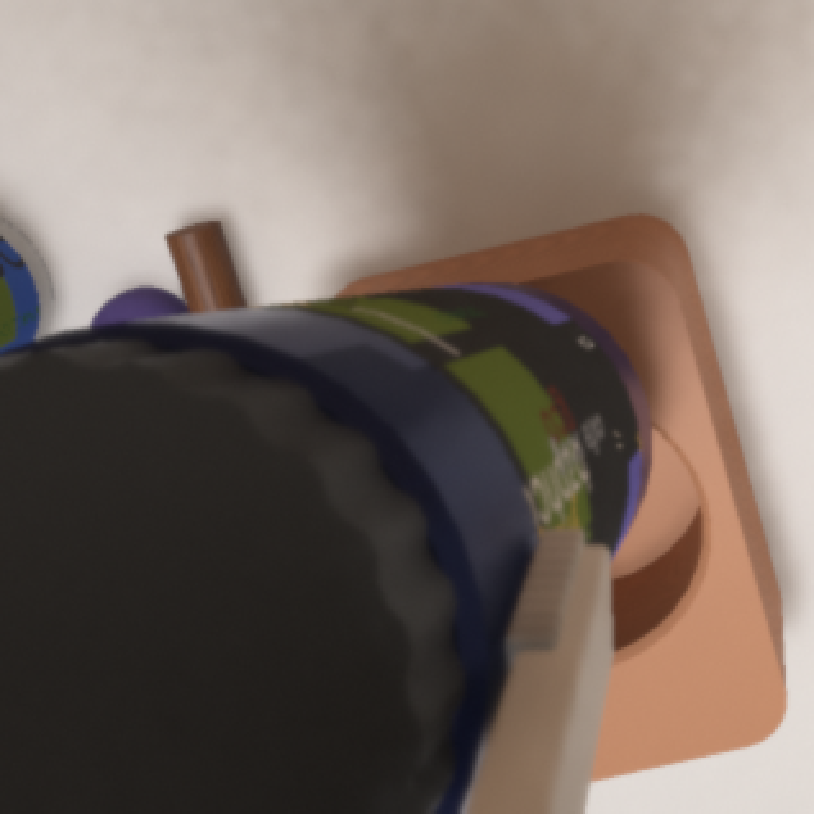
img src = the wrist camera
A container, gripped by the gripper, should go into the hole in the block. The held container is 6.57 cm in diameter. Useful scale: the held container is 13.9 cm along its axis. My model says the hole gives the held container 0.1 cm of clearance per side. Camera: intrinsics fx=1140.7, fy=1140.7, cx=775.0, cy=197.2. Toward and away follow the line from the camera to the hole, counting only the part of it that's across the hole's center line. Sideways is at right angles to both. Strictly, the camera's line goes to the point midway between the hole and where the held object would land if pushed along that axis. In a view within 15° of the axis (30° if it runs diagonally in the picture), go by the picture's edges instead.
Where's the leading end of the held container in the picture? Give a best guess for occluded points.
(492, 443)
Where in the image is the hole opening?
(550, 534)
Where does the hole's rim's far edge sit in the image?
(500, 659)
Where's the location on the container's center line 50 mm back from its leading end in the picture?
(409, 497)
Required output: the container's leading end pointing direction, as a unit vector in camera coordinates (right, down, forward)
[0.02, 0.04, 1.00]
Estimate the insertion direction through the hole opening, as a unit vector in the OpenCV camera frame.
[-0.03, -0.23, 0.97]
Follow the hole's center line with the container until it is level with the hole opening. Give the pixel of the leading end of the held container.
(508, 411)
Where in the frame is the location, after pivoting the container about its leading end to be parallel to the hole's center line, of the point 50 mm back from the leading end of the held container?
(425, 582)
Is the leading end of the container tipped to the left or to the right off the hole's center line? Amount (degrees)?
right, 8°
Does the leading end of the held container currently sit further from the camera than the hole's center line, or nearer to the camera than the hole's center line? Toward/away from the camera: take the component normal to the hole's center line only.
nearer
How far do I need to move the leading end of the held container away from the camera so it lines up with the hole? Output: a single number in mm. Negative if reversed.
24.5
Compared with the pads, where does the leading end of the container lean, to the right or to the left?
right
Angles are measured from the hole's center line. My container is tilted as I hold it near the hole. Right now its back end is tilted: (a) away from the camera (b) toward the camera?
b
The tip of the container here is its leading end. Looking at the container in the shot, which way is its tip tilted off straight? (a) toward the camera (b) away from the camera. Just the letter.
b
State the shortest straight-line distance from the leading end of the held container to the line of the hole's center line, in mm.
30.6 mm
